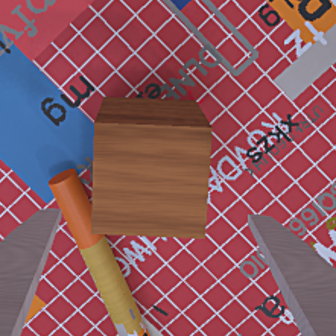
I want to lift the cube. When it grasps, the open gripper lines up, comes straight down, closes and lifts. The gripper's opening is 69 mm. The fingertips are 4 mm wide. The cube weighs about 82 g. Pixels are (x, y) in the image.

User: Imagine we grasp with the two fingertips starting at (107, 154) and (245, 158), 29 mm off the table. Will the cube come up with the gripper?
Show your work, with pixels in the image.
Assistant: Way in: a finger hits the cube at (103, 176).
Answer: No
